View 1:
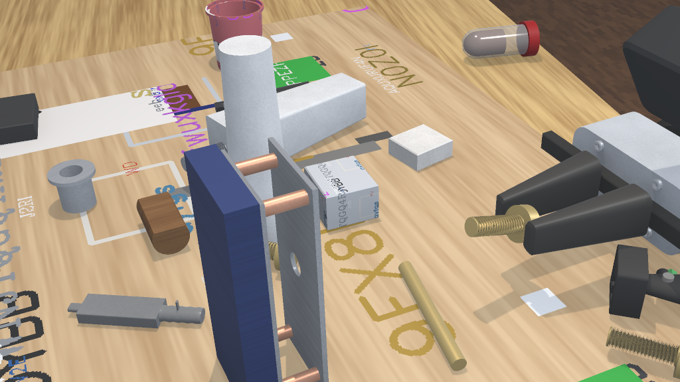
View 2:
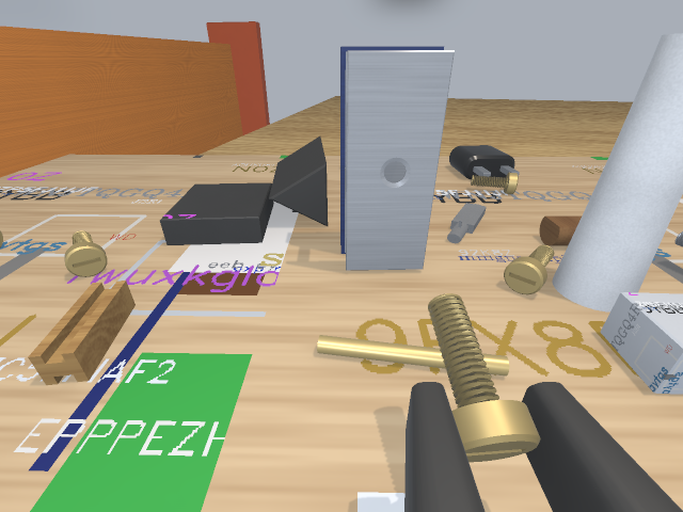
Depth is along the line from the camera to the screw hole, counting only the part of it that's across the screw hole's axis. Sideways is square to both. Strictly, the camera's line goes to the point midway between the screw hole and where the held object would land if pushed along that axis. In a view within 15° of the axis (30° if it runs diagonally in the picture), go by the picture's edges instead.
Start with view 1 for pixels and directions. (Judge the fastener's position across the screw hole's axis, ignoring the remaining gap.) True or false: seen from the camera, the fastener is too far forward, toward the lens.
False

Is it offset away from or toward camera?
Away

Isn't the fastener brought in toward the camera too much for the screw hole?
No

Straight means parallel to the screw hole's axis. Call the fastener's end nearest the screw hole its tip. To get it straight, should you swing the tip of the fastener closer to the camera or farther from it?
farther

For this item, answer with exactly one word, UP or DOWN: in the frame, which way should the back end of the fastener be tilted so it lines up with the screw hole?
UP

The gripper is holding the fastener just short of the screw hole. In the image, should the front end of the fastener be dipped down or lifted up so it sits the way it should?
down

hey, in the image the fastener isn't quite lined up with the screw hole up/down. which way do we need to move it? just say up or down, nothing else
up

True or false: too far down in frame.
True
